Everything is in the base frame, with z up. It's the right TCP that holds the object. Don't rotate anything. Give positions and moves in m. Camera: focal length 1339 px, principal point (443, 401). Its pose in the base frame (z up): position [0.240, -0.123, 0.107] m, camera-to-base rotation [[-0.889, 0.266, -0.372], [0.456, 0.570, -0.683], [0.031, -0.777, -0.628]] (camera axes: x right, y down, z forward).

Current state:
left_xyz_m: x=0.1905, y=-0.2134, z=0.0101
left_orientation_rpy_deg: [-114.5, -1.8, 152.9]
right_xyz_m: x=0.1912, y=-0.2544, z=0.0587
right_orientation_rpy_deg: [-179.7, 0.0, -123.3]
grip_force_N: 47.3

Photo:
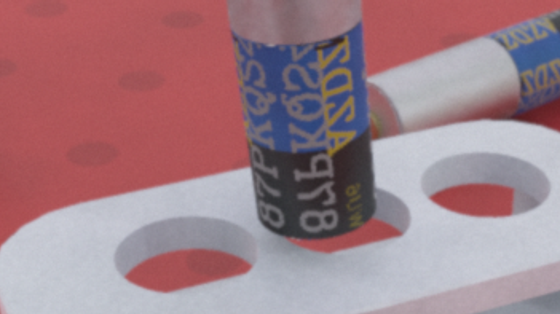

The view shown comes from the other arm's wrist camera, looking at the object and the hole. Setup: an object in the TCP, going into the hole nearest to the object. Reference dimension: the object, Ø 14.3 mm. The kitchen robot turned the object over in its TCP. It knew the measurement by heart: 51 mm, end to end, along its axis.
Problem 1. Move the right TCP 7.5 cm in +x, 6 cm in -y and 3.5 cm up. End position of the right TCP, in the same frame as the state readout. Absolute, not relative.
x=0.2662, y=-0.3144, z=0.0937
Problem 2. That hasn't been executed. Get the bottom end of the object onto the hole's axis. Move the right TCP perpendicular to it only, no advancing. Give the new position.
x=0.1871, y=-0.2562, z=0.0587
